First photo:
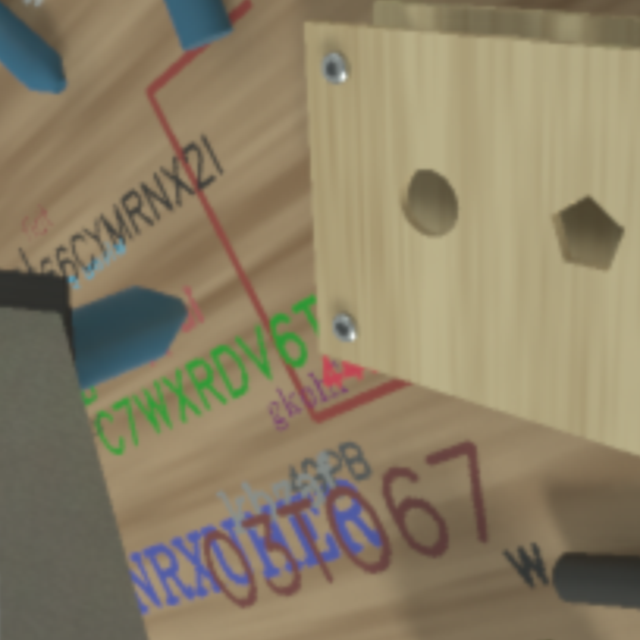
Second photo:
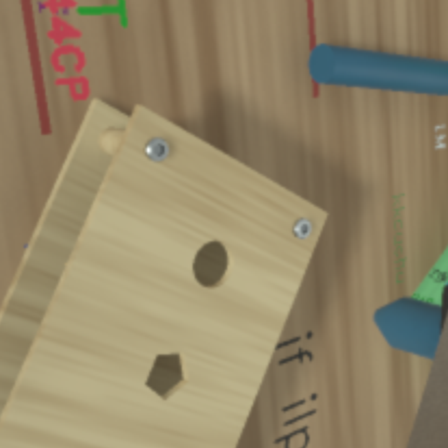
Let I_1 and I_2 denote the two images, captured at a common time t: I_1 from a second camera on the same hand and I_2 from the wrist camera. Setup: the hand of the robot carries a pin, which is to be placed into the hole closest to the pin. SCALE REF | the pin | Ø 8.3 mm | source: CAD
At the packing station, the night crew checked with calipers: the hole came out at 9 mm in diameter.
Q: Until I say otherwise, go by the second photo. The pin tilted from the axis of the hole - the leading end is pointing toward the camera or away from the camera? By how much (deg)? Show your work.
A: If it were straight, the pin would be seen about 47° from end-on
It's seen about 48° from end-on
Its rear end leans 48 - 47 = 1° away from the camera, so its leading end points toward the camera
So: Toward, 1°
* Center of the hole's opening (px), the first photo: (428, 203)
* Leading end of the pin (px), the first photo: (178, 309)
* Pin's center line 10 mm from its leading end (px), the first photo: (109, 336)
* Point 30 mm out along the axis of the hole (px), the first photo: (262, 273)
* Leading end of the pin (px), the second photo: (379, 316)
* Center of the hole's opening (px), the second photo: (213, 264)
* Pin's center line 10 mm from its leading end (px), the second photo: (426, 329)
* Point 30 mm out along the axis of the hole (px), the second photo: (321, 295)
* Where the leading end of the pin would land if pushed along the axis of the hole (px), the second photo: (213, 267)
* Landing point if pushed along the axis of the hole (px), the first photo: (432, 201)
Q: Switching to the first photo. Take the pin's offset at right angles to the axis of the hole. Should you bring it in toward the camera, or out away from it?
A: Out away from it
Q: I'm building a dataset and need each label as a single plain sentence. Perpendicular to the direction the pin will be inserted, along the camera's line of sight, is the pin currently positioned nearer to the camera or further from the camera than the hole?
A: It is positioned nearer to the camera.
